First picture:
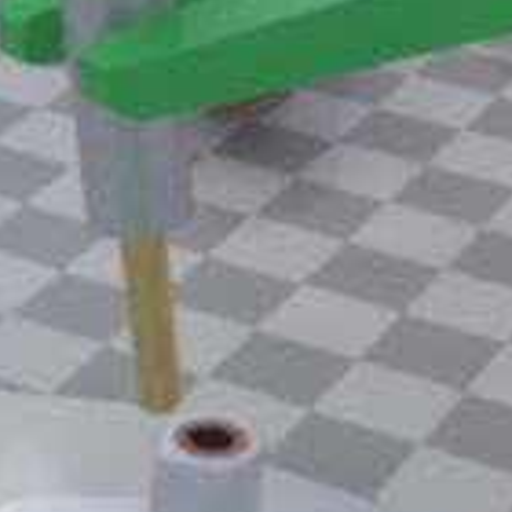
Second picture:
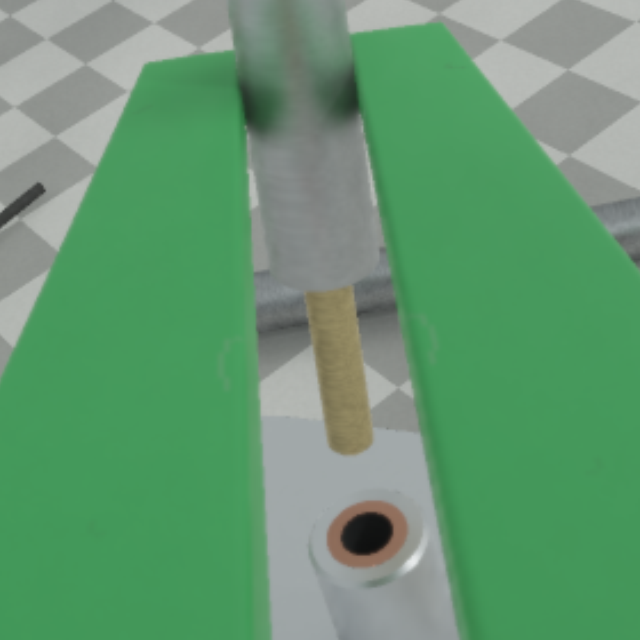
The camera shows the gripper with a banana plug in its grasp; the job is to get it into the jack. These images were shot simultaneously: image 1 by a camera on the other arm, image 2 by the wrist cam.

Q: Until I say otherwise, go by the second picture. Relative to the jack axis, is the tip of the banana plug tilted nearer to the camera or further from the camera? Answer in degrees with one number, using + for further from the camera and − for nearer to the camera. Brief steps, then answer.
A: If it were straight, the banana plug would be seen about 46° from end-on
It's seen about 53° from end-on
Its back end leans 53 - 46 = 7° further from the camera, so its tip points nearer to the camera
So: -7

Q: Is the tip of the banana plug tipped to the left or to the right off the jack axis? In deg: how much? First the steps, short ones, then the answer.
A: Tip at [351, 445]
30 mm back along its center line: [304, 128]
If it were straight, that would be at [258, 163]
The difference has a component of 55.7 px to the right
At about 12.78 px/mm, that's 55.7 / 12.78 = 4.4 mm
Its back end leans asin(4.4 / 30) = 8° that way, so its tip points to the left
So: Left, 8 degrees

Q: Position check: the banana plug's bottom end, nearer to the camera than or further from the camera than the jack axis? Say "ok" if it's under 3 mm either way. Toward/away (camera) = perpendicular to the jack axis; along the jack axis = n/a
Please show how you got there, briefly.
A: The second picture: tip at [351, 445], jack at [367, 533]
The first picture: tip at [160, 408], jack at [211, 438]
Let g be the gap along the axis, d the offset away from the second picture's camera, and s the offset to the right in the second picture
s ≈ 1.1 mm
In the second picture it looks 6.9 mm out along the axis: 0.69 g + 0.72 d = 6.9
In the first picture it looks 2.3 mm out along the axis: 0.85 g - 0.35 d + 0.39 s = 2.3
Solving: g = 4.4 mm, d = 5.4 mm
So: Further
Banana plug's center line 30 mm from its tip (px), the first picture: [125, 75]
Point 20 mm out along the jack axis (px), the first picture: [234, 236]
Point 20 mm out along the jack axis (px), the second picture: [306, 352]
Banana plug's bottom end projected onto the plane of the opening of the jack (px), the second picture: [363, 482]
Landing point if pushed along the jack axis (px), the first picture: [156, 450]

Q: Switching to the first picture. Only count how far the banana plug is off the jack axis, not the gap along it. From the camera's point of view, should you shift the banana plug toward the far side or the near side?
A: The far side

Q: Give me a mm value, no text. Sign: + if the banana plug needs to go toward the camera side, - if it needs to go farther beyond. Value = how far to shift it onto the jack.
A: -2.7

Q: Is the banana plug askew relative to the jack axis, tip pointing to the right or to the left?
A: Right

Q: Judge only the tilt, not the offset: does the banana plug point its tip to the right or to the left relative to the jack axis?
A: Right
